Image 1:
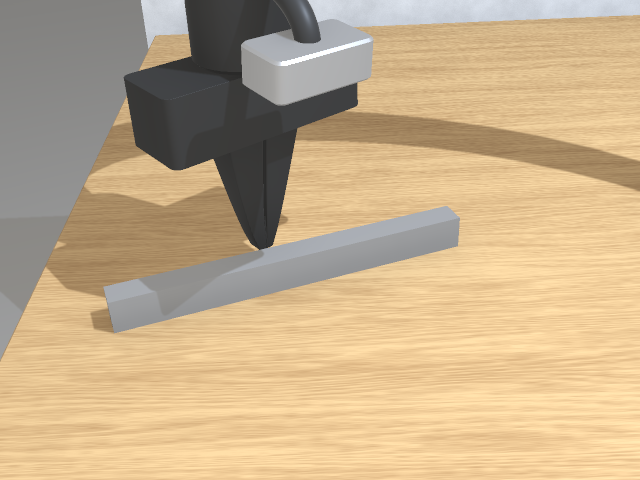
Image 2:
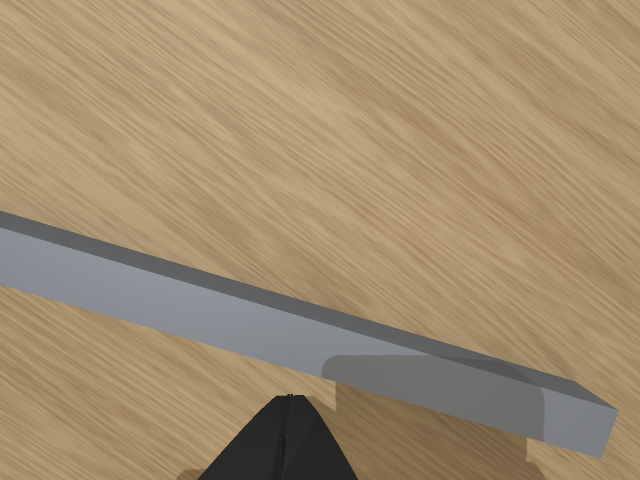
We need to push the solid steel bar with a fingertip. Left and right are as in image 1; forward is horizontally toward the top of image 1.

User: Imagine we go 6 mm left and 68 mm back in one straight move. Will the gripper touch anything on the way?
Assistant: Yes.
